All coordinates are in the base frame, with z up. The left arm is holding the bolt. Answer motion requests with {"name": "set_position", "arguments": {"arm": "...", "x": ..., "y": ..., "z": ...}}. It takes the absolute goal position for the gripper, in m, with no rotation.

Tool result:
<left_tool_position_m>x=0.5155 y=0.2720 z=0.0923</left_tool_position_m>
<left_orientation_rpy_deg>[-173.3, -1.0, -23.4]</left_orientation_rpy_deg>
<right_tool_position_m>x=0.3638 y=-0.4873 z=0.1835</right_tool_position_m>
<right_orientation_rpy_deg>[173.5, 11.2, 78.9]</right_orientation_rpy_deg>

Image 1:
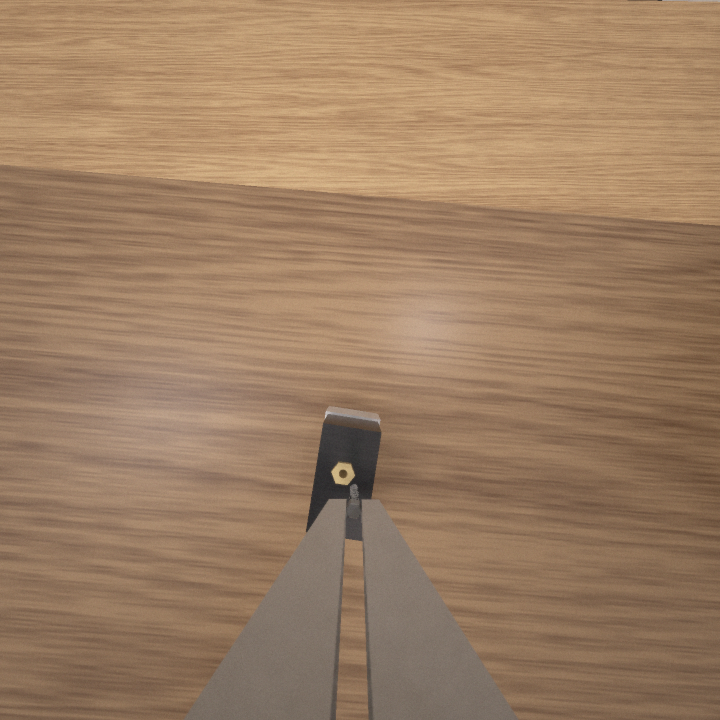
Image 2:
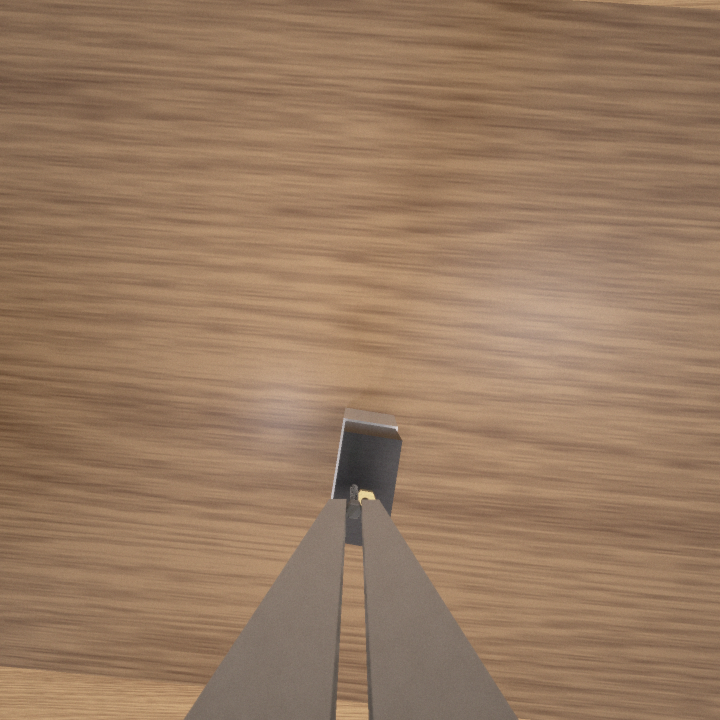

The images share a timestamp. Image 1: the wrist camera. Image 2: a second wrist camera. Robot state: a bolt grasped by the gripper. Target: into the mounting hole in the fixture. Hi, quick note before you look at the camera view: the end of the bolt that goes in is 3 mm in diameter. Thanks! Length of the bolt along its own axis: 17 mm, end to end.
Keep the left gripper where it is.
{"name": "set_position", "arguments": {"arm": "left", "x": 0.5155, "y": 0.2720, "z": 0.0923}}
